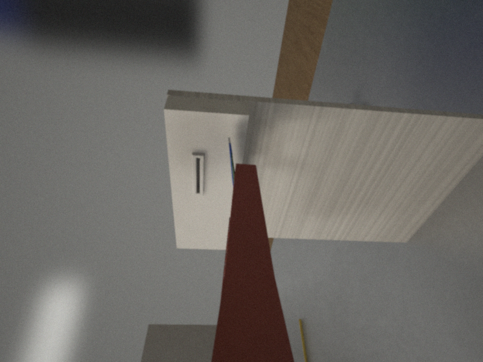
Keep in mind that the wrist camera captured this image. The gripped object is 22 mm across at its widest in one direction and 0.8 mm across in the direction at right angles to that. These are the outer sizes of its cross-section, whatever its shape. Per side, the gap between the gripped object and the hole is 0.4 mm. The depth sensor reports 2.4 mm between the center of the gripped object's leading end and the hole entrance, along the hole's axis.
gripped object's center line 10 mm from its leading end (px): [233, 173]
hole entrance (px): [198, 176]
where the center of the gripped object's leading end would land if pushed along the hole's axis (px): [230, 154]
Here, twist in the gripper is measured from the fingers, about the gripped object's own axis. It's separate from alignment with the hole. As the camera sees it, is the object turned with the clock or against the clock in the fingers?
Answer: against
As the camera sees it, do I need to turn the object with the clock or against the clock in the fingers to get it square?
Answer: with
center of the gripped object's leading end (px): [230, 158]
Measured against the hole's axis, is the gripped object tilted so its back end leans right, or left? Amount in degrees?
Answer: right, 5.1°
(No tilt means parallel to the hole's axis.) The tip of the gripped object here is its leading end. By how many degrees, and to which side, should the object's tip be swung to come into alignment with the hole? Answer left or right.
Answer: 5.1 degrees, right
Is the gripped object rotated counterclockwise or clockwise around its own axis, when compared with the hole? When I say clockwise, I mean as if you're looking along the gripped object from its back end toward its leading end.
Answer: counterclockwise
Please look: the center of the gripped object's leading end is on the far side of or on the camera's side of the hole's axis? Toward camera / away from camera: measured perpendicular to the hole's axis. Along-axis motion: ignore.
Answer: camera's side
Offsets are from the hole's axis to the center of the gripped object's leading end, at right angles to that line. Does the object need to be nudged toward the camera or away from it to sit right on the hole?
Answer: Away from it
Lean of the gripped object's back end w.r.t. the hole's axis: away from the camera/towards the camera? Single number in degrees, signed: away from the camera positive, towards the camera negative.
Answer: -1.0
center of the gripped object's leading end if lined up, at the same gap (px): [197, 180]
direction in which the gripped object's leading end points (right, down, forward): [-0.12, -0.69, 0.71]
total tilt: 5.2°
